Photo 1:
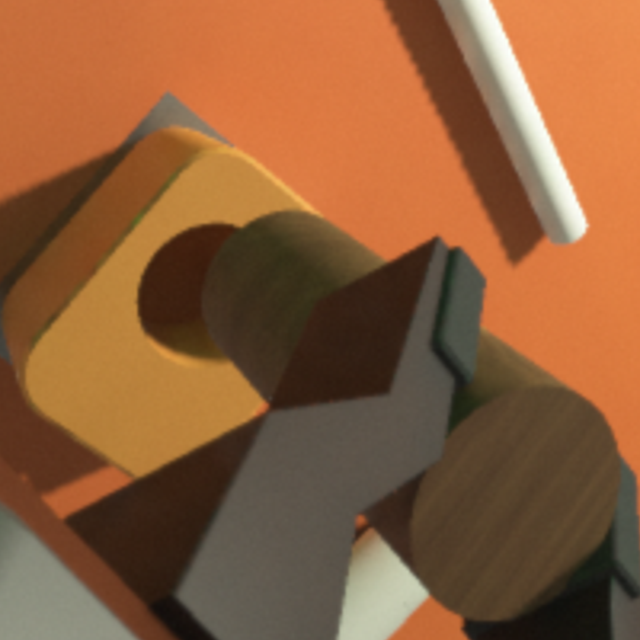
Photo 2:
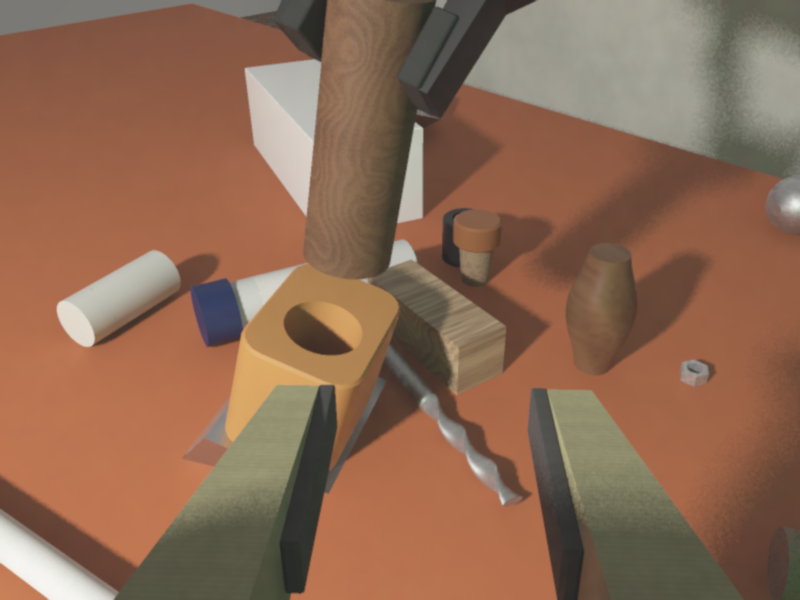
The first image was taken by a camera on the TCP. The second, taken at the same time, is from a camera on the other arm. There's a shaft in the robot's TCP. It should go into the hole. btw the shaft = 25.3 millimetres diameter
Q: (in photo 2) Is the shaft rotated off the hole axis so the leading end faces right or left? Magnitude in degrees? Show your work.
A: Leading end at (347, 255)
50 mm back along its center line: (370, 85)
If it were straight, that would be at (390, 94)
The difference has a component of 22.2 px left
At about 4.03 px/mm, that's 22.2 / 4.03 = 5.5 mm
Its tail end leans asin(5.5 / 50) = 6° that way, so its leading end points right
So: right, 6°

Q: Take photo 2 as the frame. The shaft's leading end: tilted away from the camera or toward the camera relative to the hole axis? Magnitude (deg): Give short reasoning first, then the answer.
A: If it were straight, the shaft would be seen about 55° from end-on
It's seen about 59° from end-on
Its tail end leans 59 - 55 = 4° away from the camera, so its leading end points toward the camera
So: toward, 4°

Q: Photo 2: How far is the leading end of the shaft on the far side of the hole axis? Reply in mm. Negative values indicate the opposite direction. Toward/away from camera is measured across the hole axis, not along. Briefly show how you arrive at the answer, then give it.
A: Photo 2: leading end at (347, 255), hole at (323, 327)
Photo 1: leading end at (282, 289), hole at (211, 295)
Let g be the gap along the axis, d the offset away from photo 2's camera, and s the offset to the right in photo 2
s ≈ 1.2 mm
In photo 2 it looks 21.8 mm out along the axis: 0.76 g + 0.65 d = 21.8
In photo 1 it looks -7.9 mm across the axis (down is positive): 0.95 d + 0.32 s = -7.9
Solving: g = 36.1 mm, d = -8.7 mm
So: -8.7
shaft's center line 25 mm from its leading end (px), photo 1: (344, 344)
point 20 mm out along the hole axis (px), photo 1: (238, 320)
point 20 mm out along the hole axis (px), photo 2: (336, 280)
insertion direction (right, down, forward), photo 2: [-0.26, 0.76, 0.60]
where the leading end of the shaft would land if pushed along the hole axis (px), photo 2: (322, 345)
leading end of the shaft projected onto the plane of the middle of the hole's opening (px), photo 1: (228, 248)

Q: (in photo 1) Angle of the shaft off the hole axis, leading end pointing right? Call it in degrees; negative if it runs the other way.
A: -4
